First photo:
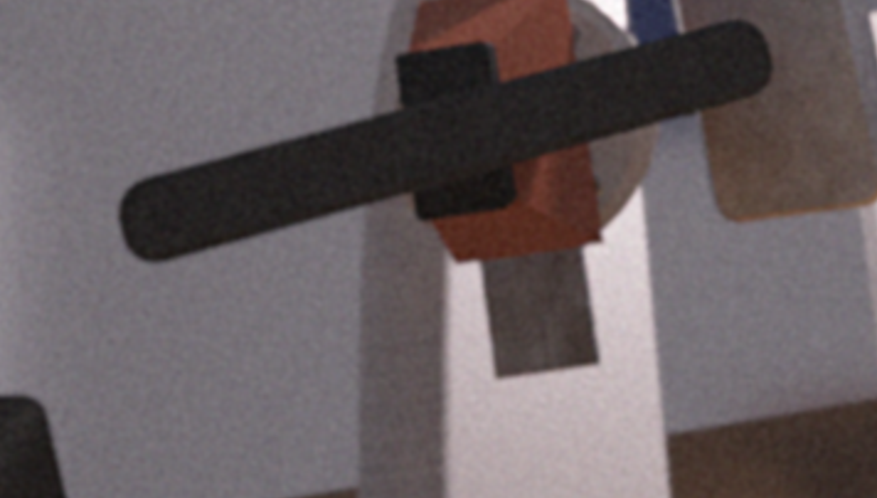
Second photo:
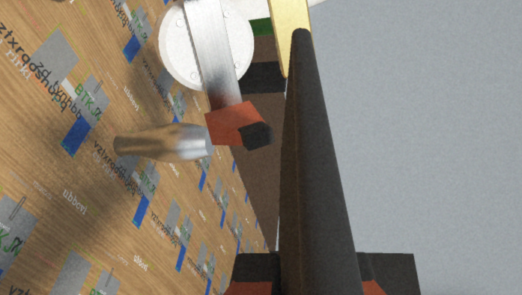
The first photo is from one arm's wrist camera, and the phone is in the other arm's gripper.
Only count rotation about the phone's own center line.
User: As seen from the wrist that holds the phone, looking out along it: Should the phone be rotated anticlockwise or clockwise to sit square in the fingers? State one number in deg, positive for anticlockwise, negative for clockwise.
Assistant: 7
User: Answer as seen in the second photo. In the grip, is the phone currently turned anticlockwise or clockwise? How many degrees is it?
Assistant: 7° clockwise
